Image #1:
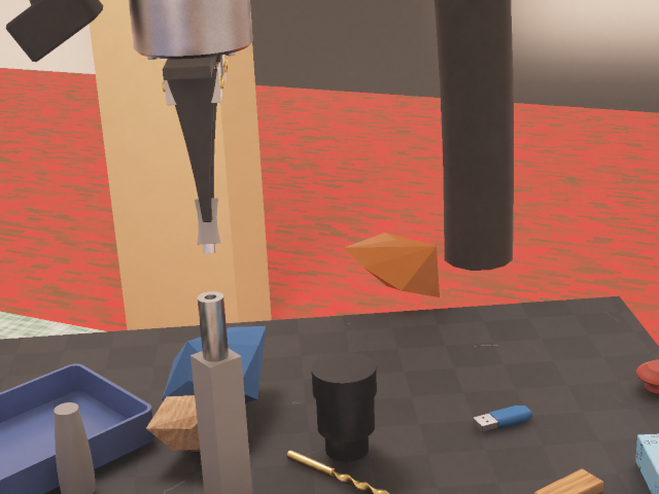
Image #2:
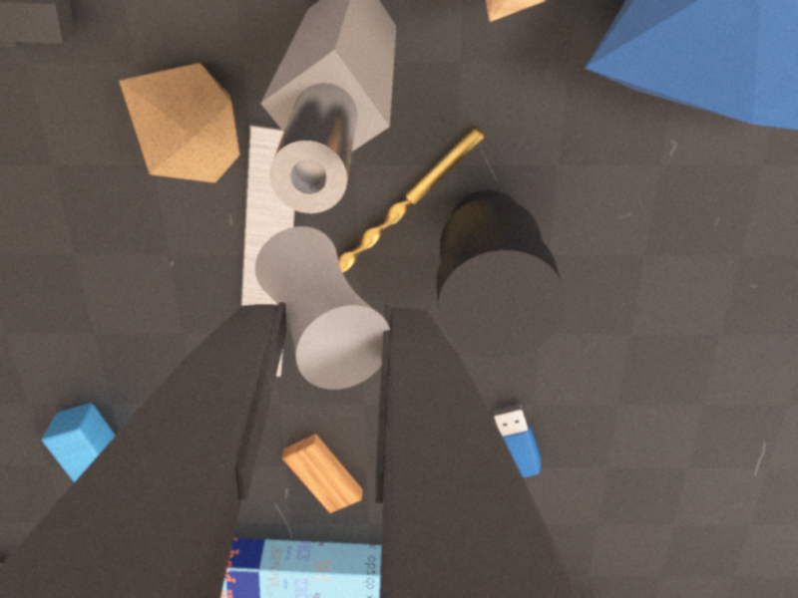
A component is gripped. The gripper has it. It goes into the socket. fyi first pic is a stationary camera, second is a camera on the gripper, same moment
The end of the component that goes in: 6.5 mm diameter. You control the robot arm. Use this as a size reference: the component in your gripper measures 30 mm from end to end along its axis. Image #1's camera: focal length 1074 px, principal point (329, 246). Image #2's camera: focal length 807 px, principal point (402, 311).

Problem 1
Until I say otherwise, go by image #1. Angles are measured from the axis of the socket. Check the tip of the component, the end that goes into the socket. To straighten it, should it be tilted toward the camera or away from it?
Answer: Away from it
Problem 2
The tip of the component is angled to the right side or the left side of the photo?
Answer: It is angled to the left side.
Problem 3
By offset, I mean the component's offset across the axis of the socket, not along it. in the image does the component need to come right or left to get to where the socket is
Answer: left
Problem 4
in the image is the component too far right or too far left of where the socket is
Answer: too far right
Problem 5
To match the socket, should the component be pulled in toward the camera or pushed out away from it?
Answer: Pushed out
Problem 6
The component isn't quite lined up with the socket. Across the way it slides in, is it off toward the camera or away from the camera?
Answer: toward
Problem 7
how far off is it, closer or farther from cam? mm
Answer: closer, 1 mm
